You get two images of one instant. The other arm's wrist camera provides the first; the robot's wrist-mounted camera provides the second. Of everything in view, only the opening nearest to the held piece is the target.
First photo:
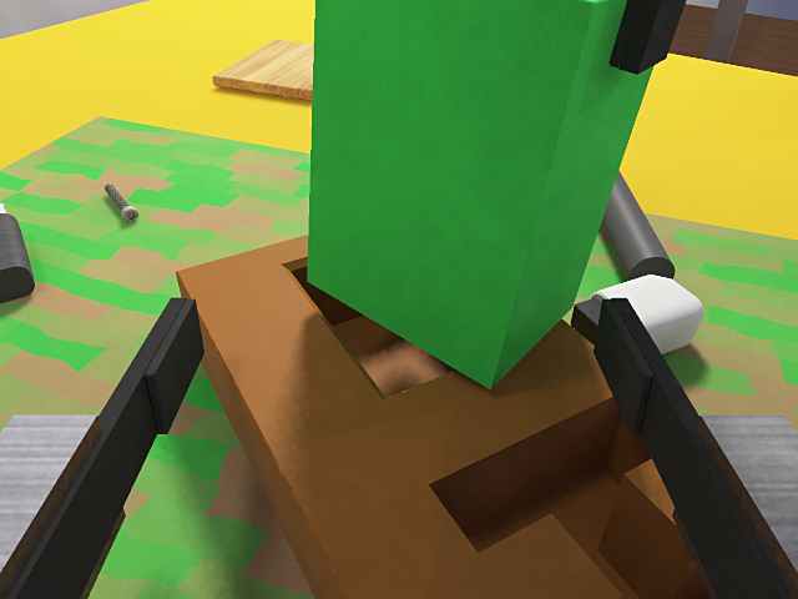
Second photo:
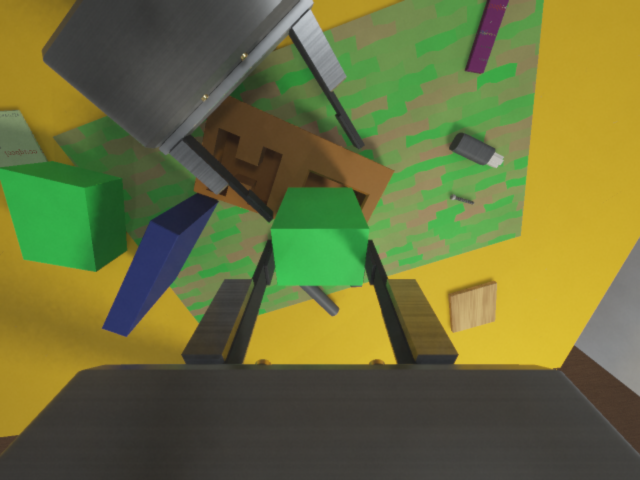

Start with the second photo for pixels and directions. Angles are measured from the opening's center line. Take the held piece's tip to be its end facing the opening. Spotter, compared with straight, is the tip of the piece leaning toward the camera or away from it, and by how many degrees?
Toward the camera, 2°

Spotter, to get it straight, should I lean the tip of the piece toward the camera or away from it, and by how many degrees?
Away from the camera, 2°

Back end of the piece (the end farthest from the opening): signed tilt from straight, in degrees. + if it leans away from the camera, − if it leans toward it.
2°

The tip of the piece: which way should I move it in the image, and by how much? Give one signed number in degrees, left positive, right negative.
5°

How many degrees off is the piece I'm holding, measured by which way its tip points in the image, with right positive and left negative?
5°

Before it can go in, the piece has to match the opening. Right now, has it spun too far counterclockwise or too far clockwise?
counterclockwise

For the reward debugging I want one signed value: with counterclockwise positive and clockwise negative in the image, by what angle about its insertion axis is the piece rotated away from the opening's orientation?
23°

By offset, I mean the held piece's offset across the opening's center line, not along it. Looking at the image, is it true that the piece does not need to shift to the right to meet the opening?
No
